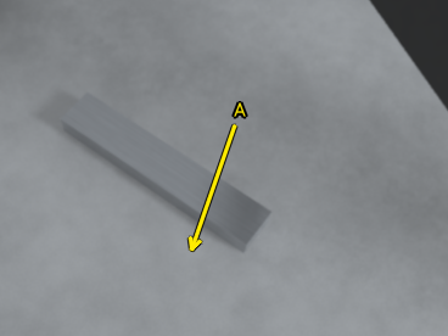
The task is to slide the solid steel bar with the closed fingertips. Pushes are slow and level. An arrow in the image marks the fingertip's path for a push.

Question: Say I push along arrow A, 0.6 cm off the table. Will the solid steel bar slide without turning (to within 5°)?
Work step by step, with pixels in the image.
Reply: The push goes from (234, 126) to (191, 249).
In the image, it goes mostly down.
The center of mass is at (161, 168).
The push's line passes right of the center of mass.
Pushing down, right of the center of mass, turns it clockwise.
Answer: No
